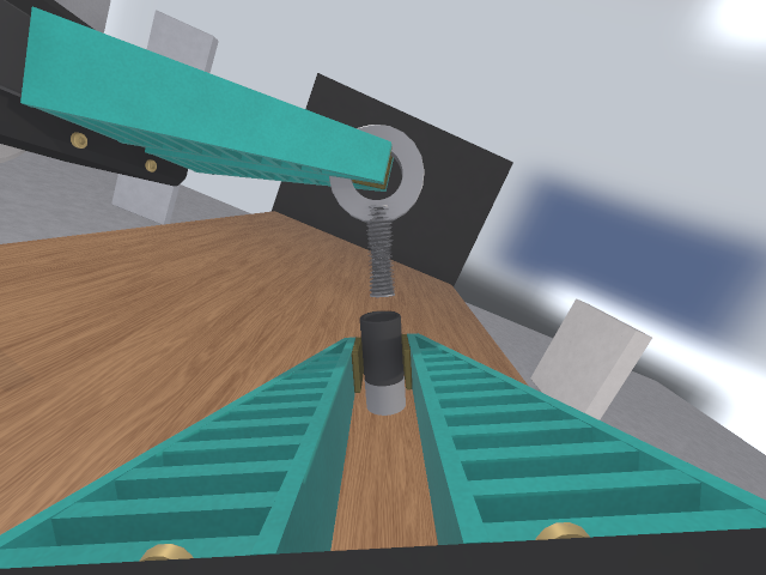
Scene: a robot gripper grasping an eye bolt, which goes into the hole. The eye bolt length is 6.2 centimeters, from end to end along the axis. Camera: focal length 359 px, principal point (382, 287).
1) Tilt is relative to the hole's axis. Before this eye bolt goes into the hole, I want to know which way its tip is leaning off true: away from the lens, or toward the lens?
Toward the lens

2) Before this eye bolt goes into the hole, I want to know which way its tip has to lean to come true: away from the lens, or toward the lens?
Away from the lens

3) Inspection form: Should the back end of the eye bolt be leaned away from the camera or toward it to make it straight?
The back end should be leaned 7.2° toward the camera.

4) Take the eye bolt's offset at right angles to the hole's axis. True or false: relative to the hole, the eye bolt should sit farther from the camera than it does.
False

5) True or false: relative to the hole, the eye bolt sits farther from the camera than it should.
True

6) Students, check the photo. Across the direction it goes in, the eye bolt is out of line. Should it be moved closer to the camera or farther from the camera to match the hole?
Closer

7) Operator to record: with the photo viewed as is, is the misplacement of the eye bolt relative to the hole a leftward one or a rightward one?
Rightward

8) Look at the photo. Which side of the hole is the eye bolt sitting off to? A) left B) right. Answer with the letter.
B

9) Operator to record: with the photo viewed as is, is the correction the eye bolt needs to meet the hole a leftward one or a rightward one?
Leftward
